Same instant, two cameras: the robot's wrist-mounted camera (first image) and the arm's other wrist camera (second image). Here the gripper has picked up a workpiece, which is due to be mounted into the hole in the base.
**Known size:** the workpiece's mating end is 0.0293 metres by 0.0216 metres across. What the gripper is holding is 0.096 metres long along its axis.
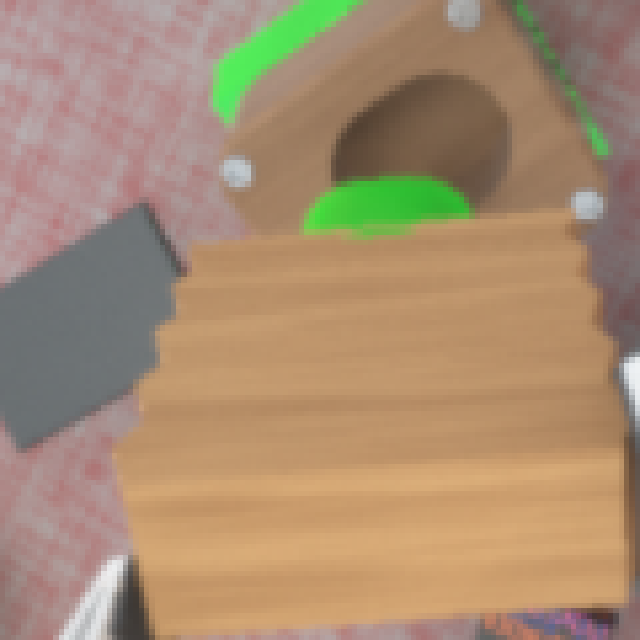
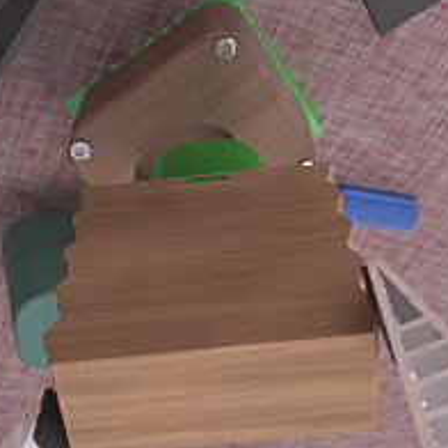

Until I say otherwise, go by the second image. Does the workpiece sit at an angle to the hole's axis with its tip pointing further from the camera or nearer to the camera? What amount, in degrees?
0°
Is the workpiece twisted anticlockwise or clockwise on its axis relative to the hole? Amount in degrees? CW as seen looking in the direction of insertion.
29° clockwise
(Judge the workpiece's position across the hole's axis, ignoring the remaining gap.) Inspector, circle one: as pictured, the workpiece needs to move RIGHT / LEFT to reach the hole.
Left
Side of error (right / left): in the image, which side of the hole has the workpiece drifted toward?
Right
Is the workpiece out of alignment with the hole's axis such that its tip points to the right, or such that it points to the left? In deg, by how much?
0°
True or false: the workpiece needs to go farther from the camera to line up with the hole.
True
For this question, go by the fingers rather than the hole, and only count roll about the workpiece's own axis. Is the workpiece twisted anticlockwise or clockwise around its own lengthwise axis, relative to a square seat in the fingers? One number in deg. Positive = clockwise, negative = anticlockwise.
18
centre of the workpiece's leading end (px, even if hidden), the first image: (389, 239)
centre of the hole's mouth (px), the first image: (421, 158)
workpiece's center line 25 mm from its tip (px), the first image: (387, 297)
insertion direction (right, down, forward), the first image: [0.00, -0.52, 0.86]
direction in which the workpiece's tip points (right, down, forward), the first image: [0.01, -0.51, 0.86]
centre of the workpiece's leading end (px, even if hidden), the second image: (209, 178)
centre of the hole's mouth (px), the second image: (189, 176)
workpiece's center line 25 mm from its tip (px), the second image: (211, 220)
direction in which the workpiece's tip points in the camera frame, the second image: [-0.02, -0.55, 0.84]
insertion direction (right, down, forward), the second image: [-0.02, -0.54, 0.84]
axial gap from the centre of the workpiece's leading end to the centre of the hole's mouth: 20.2 mm
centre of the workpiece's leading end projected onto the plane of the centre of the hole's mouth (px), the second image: (208, 150)
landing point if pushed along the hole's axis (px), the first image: (390, 199)
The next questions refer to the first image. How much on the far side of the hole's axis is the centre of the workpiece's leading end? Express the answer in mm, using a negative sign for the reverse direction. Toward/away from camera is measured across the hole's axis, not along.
7.4
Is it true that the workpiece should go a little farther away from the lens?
No
